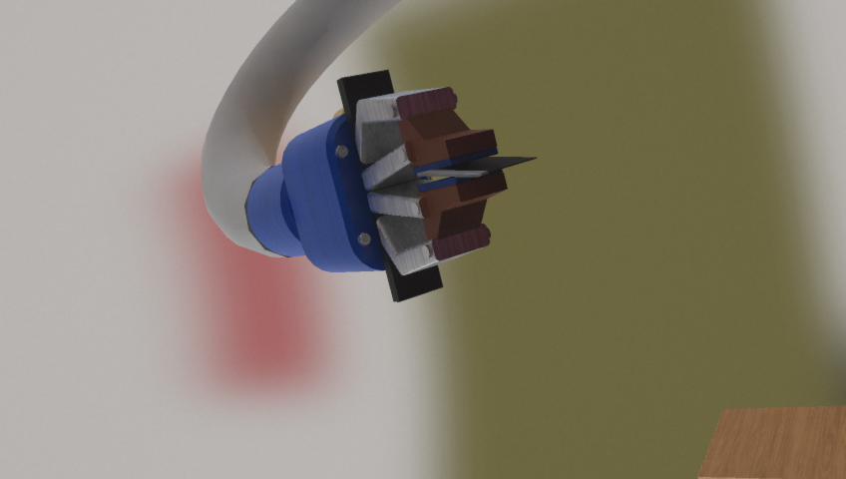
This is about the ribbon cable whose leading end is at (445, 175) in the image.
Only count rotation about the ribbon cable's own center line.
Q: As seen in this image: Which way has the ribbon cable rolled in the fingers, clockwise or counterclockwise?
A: Clockwise
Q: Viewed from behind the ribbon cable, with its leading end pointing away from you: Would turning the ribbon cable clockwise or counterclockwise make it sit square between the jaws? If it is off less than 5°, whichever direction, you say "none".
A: Clockwise
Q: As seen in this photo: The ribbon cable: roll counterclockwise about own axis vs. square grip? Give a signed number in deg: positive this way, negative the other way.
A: -13.7
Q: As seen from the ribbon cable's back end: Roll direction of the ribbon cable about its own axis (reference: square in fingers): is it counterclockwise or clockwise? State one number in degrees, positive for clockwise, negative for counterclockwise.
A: -13.7
